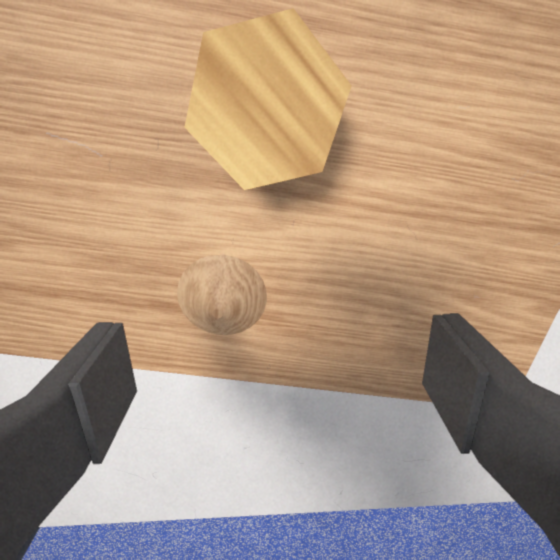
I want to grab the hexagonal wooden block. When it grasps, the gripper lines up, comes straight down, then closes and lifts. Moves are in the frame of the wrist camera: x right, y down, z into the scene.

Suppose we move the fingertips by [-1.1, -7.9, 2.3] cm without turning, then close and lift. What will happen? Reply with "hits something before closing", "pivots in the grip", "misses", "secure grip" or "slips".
secure grip

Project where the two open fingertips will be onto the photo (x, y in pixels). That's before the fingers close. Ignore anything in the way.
[125, 118] and [368, 113]
